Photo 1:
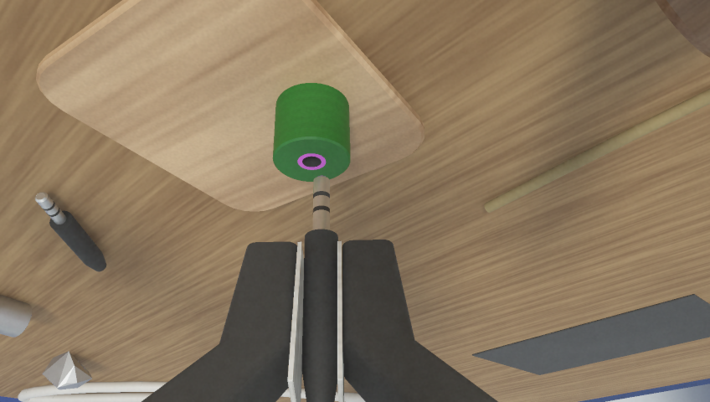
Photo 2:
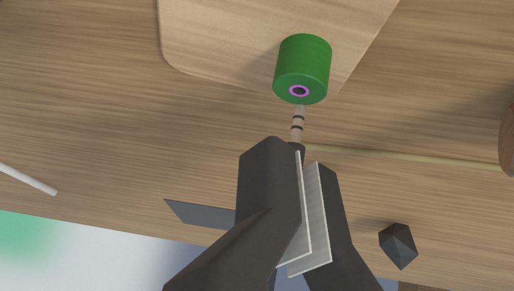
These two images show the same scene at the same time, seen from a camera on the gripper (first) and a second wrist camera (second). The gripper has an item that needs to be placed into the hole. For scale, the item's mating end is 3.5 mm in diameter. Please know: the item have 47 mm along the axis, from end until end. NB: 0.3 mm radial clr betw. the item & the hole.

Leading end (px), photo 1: (321, 178)
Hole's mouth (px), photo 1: (311, 161)
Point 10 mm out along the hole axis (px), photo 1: (311, 201)
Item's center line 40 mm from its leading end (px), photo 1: (320, 366)
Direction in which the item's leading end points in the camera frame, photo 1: [-0.02, -0.86, 0.51]
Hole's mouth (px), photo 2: (299, 90)
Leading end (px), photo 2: (300, 106)
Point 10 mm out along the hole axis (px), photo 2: (294, 119)
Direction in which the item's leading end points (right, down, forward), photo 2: [0.18, -0.89, 0.41]
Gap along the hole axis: 4 mm
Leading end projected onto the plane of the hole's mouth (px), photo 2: (302, 94)
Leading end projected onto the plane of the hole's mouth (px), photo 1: (321, 163)

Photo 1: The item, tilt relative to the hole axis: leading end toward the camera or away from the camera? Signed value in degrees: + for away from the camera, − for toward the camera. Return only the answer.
0

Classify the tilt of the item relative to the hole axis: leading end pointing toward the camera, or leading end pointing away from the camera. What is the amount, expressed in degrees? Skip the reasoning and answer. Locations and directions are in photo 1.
0°

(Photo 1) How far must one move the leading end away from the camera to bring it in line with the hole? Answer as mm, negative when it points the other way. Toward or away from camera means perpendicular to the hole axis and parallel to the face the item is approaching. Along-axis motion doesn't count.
0

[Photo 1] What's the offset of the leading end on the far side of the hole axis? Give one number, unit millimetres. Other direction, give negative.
0

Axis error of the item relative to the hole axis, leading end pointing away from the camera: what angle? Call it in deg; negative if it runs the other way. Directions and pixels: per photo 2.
0

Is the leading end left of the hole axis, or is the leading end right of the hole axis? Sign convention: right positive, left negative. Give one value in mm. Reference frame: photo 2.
1

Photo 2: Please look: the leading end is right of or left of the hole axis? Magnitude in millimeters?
Right, 1 mm
